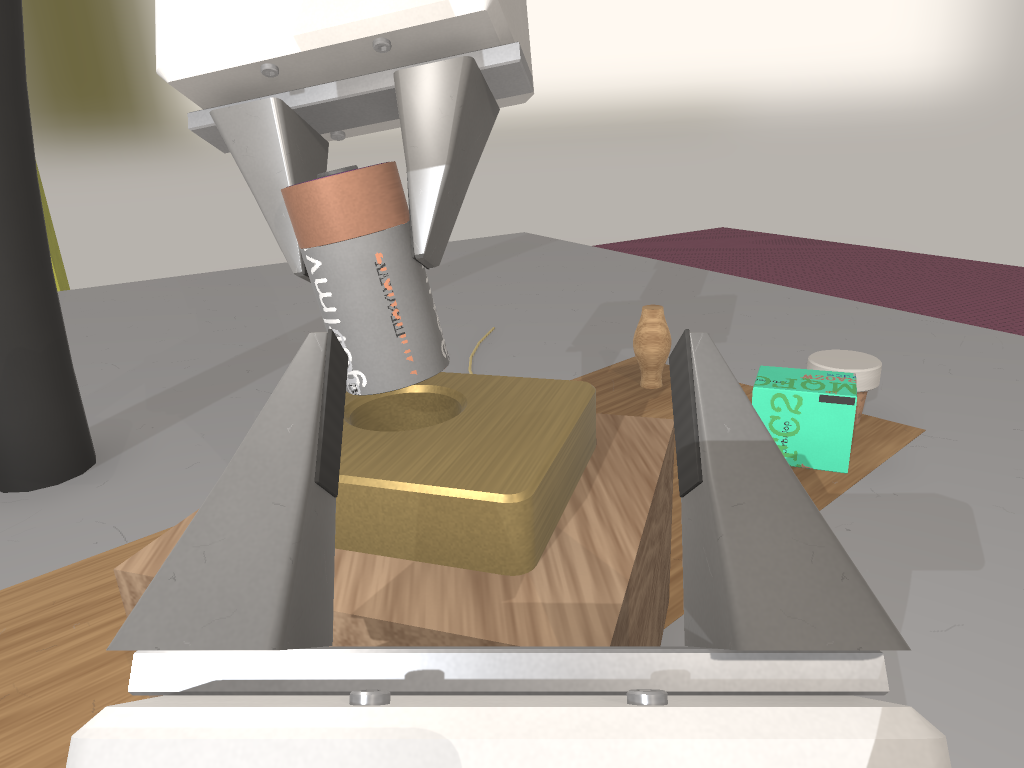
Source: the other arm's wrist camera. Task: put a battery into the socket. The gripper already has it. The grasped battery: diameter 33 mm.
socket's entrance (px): (405, 406)
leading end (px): (398, 375)
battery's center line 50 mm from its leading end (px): (350, 213)
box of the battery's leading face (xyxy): [346, 356, 450, 396]
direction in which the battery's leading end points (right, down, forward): [0.23, 0.92, 0.31]
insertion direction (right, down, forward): [0.05, 0.94, 0.34]
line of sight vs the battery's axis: 75°
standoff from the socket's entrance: 10.7 mm
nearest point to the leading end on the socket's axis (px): (401, 374)
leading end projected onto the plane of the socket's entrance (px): (402, 407)
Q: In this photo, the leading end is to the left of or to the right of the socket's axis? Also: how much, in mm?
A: left, 1.0 mm
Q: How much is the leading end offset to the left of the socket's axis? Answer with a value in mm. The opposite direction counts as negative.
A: 1.0
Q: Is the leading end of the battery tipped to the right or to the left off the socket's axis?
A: right
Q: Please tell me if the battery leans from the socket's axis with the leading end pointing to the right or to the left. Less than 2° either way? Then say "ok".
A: right
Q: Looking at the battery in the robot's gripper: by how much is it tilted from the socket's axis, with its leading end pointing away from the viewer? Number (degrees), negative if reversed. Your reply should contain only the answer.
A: -3
